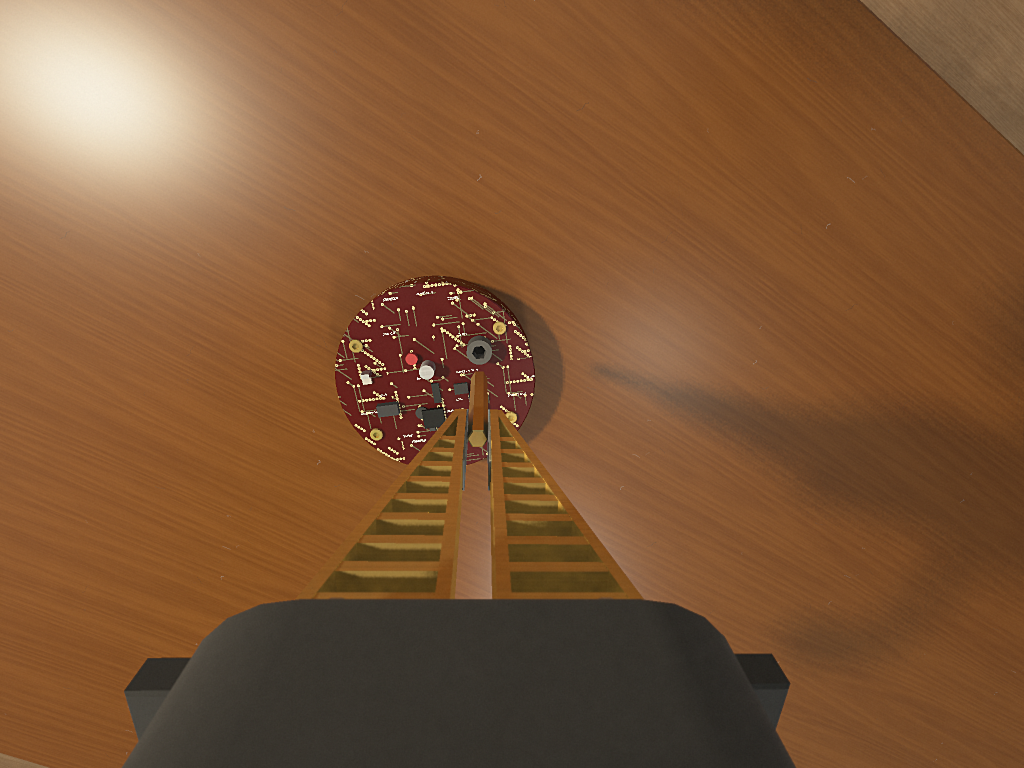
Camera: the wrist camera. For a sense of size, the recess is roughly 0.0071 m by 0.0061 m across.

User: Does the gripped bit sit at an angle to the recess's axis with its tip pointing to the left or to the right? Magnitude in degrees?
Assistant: 0.0 degrees
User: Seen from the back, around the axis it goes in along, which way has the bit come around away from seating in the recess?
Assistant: Clockwise
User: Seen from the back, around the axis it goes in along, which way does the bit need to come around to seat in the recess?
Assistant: Counterclockwise
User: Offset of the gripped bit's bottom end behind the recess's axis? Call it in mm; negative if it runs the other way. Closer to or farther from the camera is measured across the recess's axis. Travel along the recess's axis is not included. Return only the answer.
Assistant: -2
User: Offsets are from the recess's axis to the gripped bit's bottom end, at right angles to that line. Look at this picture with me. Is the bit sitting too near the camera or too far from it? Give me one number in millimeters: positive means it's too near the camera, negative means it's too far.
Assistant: +2 mm
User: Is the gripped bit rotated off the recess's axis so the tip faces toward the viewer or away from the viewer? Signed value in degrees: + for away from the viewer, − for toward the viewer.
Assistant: 0.0
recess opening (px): (479, 352)
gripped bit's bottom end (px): (479, 377)
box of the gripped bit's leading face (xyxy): [471, 371, 486, 384]
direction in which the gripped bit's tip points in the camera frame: [-0.05, -0.35, 0.94]
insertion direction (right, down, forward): [-0.05, -0.35, 0.94]
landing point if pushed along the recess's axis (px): (480, 348)
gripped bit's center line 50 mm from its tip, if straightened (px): (477, 432)
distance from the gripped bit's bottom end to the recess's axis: 2 mm
